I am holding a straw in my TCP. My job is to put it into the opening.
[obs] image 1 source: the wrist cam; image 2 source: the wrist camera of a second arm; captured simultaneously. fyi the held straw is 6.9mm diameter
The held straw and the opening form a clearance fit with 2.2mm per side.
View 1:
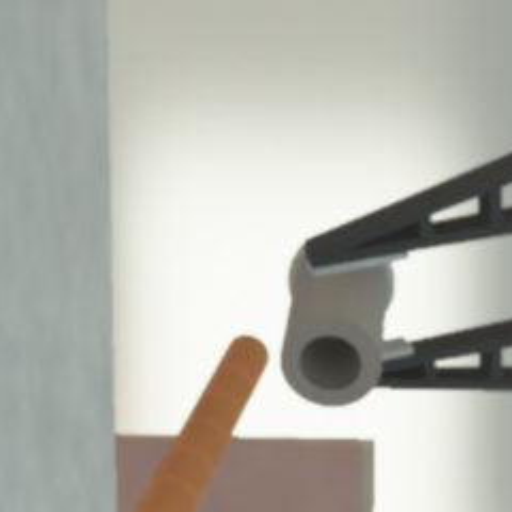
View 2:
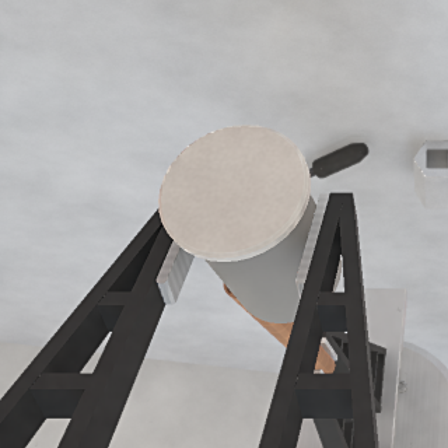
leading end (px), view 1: (248, 354)
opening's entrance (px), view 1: (330, 363)
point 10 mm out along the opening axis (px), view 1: (326, 391)
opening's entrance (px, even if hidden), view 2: (288, 272)
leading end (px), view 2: (240, 281)
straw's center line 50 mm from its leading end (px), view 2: (287, 330)
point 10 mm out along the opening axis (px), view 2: (301, 291)
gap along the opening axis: 29.8 mm
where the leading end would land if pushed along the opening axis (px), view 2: (193, 222)
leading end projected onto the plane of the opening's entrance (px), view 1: (268, 269)
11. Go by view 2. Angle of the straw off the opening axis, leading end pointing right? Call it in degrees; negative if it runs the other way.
+3
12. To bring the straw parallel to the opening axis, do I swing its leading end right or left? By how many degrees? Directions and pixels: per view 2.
left, 3°
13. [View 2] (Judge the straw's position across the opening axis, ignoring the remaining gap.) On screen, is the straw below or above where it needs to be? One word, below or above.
above
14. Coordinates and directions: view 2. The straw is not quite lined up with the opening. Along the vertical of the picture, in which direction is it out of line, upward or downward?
Upward
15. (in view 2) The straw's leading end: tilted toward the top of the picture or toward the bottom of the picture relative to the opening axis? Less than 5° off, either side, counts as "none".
down
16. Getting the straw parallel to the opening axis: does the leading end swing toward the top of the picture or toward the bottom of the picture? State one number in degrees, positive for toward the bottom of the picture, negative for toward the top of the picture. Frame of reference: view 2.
-7
